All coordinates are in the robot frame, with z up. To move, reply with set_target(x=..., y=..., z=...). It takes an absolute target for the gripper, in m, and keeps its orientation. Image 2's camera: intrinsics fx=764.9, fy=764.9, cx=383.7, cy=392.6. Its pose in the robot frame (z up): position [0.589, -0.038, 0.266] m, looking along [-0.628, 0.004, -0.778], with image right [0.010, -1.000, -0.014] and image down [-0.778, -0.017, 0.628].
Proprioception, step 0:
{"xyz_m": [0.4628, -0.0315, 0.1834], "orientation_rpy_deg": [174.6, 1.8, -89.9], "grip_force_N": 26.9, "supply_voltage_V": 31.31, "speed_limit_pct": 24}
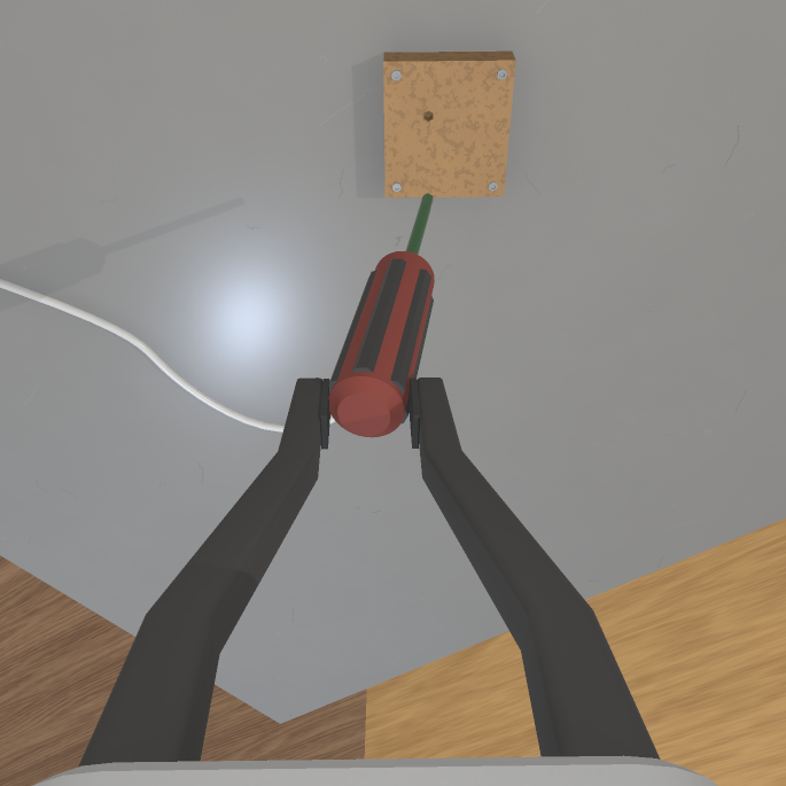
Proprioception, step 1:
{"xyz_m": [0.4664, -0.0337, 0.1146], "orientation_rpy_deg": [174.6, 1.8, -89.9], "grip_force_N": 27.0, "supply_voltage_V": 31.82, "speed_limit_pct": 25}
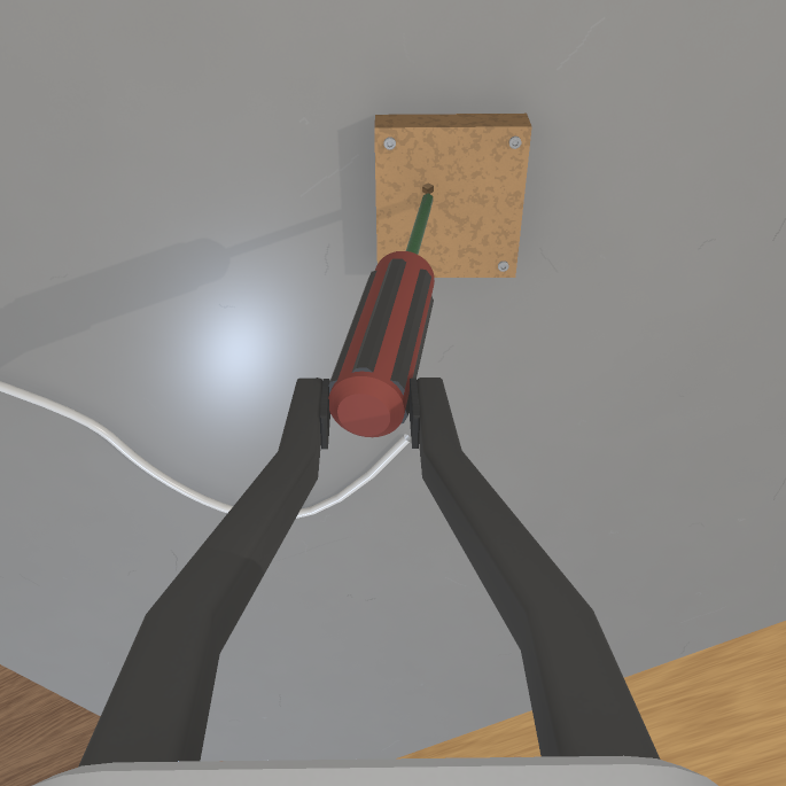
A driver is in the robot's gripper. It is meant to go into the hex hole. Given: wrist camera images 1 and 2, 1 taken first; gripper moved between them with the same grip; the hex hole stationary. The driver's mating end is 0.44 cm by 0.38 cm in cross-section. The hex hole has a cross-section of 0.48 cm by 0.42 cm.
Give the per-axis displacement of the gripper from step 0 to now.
[0.0036, -0.0022, -0.0688]
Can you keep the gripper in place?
set_target(x=0.4664, y=-0.0337, z=0.1146)
